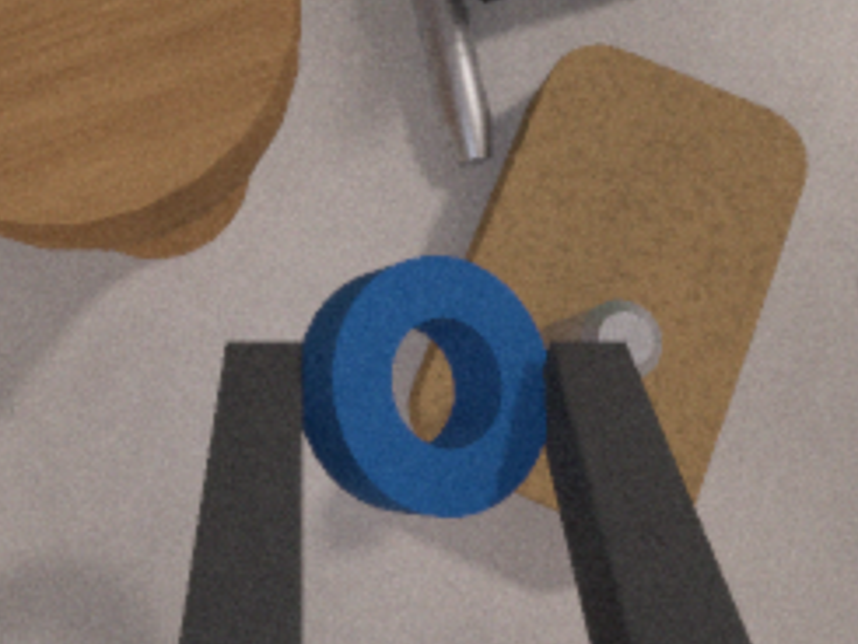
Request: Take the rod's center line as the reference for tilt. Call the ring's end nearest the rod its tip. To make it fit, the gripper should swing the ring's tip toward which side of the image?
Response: Right
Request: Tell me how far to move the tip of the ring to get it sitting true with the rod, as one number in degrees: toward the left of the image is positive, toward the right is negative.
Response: -25°
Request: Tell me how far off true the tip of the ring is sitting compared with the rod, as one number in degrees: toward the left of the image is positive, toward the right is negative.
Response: 25°
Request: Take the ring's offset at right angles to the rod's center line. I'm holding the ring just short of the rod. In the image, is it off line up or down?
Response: down
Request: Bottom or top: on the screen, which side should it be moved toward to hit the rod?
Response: top
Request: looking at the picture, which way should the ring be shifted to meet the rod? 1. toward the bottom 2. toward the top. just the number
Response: 2
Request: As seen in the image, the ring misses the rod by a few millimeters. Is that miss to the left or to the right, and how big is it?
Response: To the left, 29 mm
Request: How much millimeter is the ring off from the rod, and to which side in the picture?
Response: 29 mm to the left
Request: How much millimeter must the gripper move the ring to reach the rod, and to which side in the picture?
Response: 29 mm to the right
